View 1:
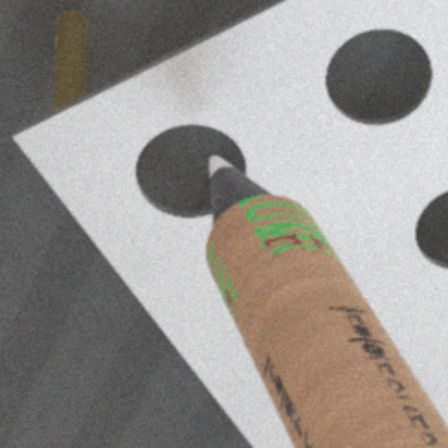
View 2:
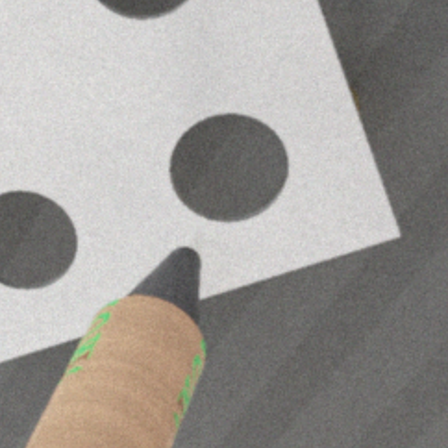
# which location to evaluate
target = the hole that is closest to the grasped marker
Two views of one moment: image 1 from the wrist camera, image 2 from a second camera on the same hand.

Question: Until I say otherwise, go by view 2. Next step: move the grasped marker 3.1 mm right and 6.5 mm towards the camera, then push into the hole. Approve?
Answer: No. Tilt the grasped marker's rear end 9° right and 5° towards the camera, pivoting on its leading end. Then make that move, and guide it straight in.
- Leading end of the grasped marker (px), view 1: [214, 160]
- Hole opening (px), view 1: [191, 172]
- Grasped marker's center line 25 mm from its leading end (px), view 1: [257, 235]
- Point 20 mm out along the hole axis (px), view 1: [200, 243]
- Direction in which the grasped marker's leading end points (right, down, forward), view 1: [-0.43, -0.43, 0.80]
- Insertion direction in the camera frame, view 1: [-0.28, -0.52, 0.81]
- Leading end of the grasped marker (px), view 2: [197, 234]
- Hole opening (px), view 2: [228, 169]
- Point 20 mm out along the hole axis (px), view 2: [221, 230]
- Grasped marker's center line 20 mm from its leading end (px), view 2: [161, 311]
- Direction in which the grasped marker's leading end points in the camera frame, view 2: [0.38, -0.58, 0.72]
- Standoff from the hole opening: 8.3 mm
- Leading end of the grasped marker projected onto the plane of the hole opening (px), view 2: [200, 209]
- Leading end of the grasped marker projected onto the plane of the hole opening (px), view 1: [210, 133]
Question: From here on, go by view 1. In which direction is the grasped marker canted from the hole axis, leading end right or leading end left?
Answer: Left
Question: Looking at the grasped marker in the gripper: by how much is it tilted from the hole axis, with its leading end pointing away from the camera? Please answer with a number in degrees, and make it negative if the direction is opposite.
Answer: +5
